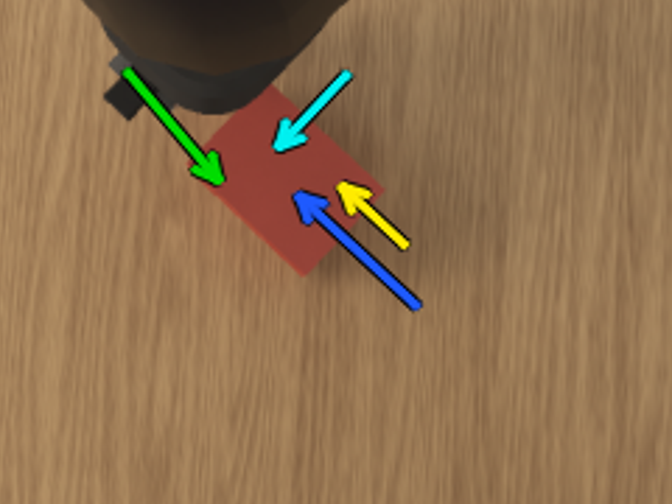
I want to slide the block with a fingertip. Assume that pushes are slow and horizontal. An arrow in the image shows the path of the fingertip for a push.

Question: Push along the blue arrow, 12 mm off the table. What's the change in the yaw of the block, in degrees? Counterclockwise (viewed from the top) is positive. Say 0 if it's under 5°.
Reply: 0
